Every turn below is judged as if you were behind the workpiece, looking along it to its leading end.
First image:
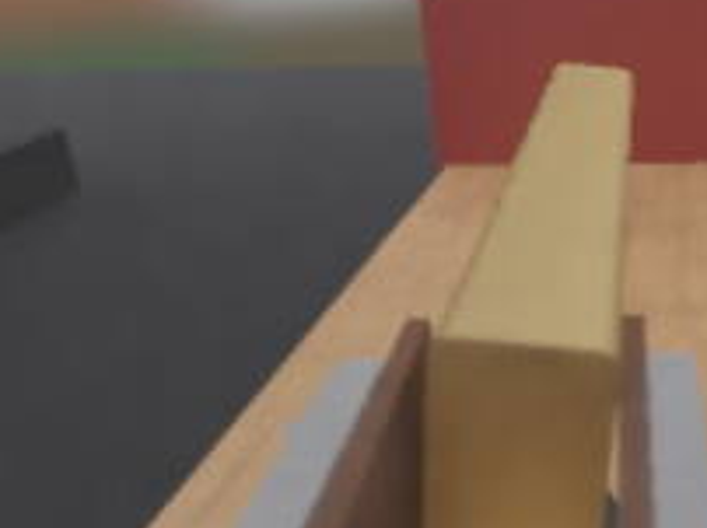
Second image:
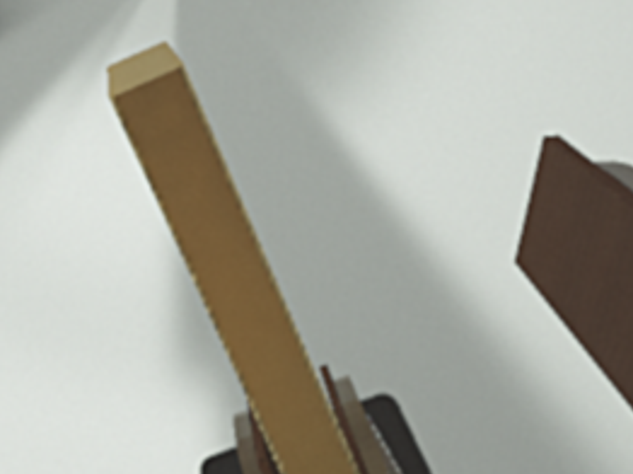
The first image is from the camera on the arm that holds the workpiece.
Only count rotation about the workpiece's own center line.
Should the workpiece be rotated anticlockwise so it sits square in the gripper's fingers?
yes
